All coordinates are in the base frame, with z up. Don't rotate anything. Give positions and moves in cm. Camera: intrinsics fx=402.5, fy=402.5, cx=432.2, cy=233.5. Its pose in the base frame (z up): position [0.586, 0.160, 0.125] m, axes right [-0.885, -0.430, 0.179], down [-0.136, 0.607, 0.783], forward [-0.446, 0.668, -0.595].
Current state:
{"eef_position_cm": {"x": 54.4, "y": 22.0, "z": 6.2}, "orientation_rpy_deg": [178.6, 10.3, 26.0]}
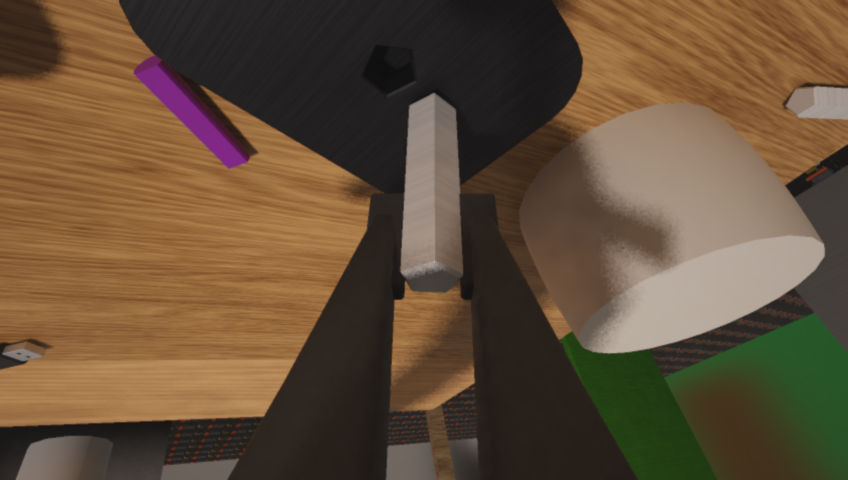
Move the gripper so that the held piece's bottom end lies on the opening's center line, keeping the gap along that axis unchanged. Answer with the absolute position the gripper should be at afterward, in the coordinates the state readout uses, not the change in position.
{"x": 55.8, "y": 21.4, "z": 6.2}
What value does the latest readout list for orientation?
[178.6, 10.3, 26.0]
